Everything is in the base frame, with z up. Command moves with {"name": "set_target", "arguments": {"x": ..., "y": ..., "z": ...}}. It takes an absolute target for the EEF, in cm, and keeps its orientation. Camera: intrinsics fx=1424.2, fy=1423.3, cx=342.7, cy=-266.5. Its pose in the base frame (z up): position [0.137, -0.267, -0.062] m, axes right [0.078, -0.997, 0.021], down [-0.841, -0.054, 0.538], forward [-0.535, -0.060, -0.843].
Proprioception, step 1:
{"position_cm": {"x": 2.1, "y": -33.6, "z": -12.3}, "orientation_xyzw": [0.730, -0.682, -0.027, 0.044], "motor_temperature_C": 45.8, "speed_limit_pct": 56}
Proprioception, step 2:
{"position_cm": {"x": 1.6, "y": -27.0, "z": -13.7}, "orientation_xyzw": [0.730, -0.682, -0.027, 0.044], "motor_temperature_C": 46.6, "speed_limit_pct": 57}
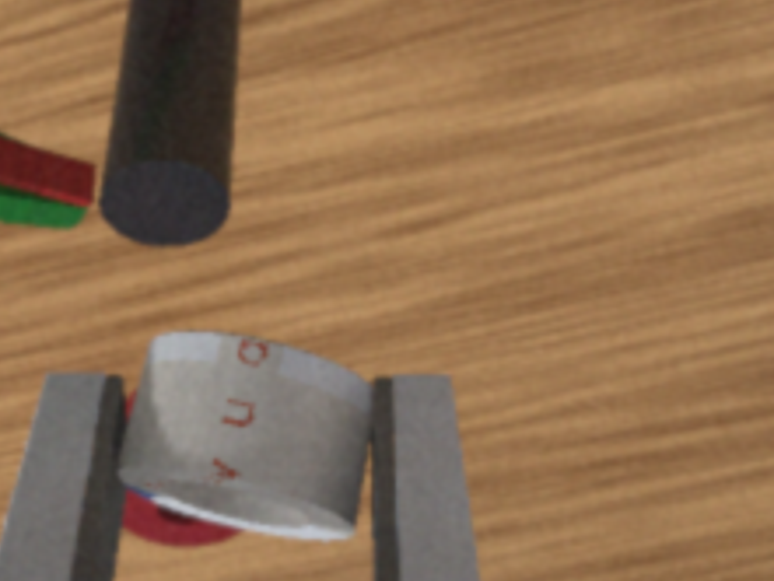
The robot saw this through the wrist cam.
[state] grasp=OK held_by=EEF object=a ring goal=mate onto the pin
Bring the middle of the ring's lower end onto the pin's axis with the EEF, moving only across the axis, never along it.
{"name": "set_target", "arguments": {"x": 1.9, "y": -26.0, "z": -13.7}}
